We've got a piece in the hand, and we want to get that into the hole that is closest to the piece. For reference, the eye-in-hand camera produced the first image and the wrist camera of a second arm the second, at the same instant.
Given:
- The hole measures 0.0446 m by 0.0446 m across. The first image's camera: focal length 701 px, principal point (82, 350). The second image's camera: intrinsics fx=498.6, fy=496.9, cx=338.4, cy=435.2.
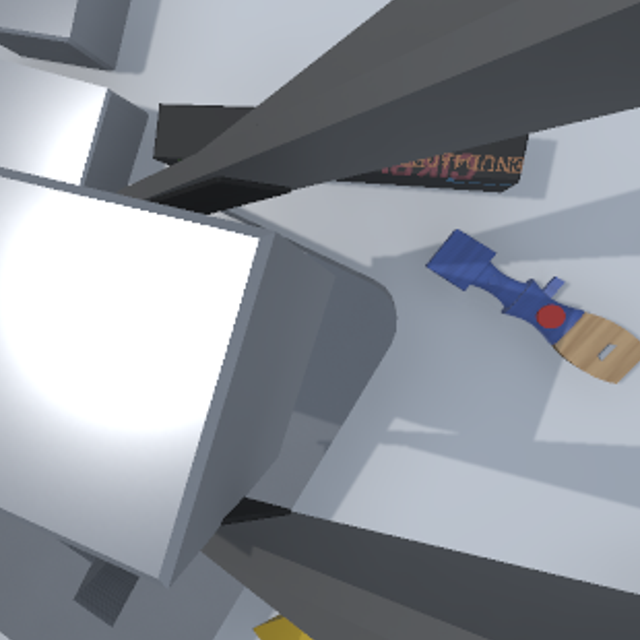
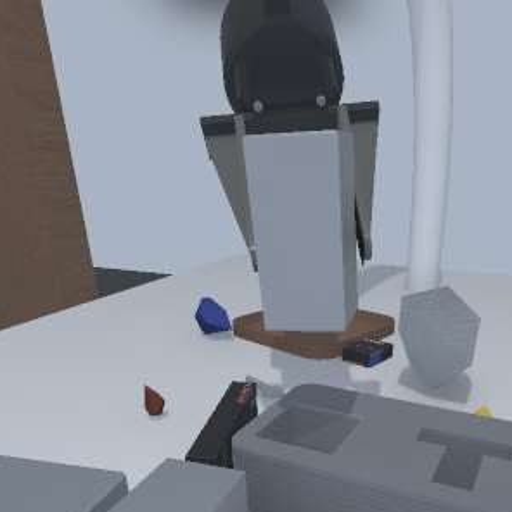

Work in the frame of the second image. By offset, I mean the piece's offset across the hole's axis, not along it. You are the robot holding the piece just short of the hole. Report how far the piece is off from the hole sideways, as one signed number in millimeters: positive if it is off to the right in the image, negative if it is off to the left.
+1.9 mm

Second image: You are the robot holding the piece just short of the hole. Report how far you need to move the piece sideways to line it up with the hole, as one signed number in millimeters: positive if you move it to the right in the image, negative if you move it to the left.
-1.9 mm

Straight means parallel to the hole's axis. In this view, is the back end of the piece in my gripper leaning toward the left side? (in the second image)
Yes

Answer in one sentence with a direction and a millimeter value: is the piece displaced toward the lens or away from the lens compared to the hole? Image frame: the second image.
It is displaced 21.3 mm away from the lens.

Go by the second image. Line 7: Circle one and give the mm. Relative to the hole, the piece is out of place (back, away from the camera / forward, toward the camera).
Back, away from the camera, 21.3 mm
